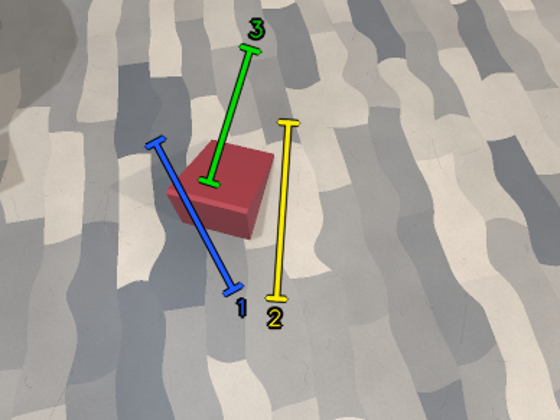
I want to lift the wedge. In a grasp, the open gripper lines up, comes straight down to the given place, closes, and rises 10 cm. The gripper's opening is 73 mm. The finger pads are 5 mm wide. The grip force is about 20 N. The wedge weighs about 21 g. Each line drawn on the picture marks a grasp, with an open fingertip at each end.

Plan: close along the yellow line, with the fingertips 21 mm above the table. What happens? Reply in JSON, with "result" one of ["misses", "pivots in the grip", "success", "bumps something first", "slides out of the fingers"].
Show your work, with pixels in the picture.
Open fingertips: (276, 298) and (288, 122)
Way in: clear.
Between the pads: nothing. They close 7 mm to the side of it.
Answer: {"result": "misses"}
